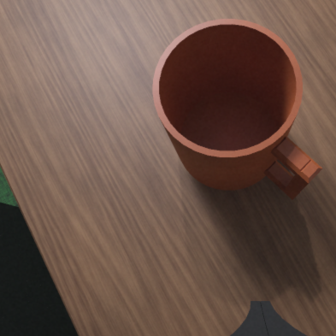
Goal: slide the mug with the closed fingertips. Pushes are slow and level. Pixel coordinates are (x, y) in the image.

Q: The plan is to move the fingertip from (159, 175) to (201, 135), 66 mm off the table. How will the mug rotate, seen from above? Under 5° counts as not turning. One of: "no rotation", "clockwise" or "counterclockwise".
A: no rotation
